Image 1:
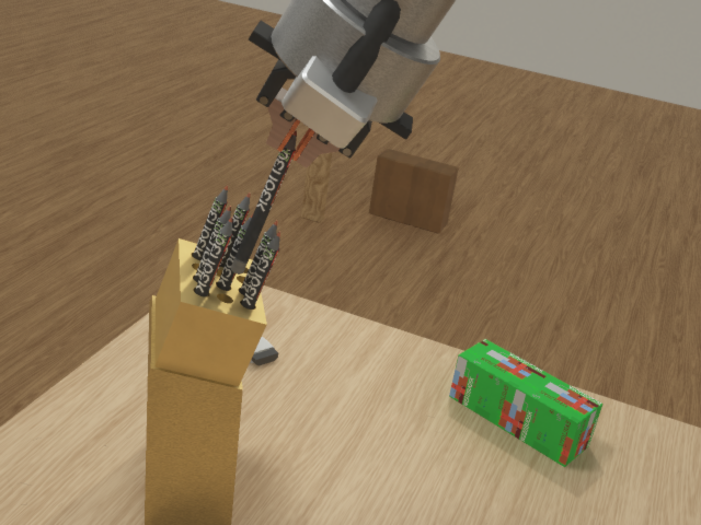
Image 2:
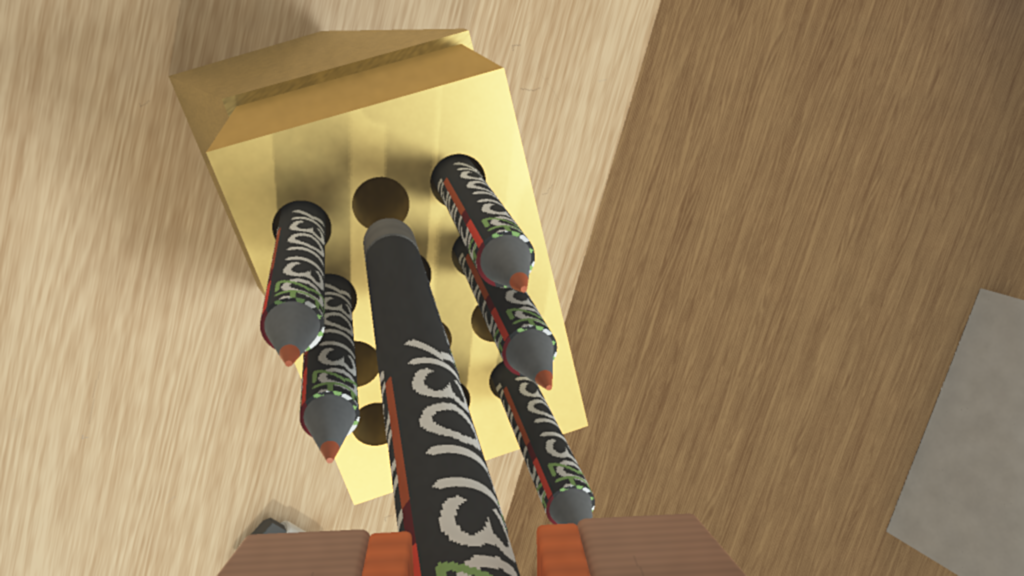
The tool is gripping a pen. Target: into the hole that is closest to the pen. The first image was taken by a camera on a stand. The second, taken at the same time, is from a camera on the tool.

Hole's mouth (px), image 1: [225, 298]
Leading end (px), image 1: [236, 271]
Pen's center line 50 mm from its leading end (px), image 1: [267, 199]
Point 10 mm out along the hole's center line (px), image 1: [230, 284]
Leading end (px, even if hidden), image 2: [388, 240]
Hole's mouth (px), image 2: [381, 204]
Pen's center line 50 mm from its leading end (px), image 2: [423, 402]
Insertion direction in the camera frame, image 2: [-0.22, -0.38, 0.90]
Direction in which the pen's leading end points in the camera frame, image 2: [-0.22, -0.38, 0.90]
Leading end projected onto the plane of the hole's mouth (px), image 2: [381, 206]
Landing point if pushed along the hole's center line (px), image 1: [225, 298]
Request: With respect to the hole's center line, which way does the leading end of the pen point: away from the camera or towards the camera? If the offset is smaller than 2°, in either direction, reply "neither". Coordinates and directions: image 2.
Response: neither
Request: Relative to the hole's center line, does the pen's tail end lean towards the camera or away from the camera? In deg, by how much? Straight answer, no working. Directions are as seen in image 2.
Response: 0°
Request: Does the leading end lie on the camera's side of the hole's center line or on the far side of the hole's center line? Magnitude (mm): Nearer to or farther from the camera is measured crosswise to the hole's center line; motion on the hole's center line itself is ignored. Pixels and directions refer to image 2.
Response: Far side, 0.4 mm
